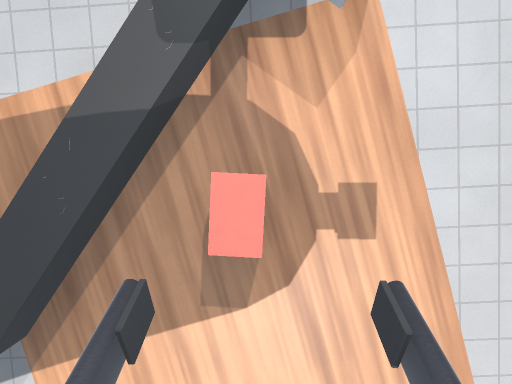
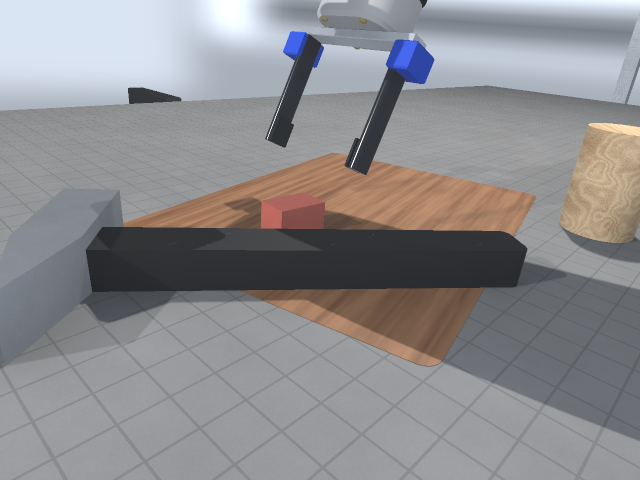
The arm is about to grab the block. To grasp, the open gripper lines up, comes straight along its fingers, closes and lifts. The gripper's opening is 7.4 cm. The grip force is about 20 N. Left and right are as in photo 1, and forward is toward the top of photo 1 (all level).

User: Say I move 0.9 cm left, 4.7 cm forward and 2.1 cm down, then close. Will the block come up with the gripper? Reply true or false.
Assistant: false
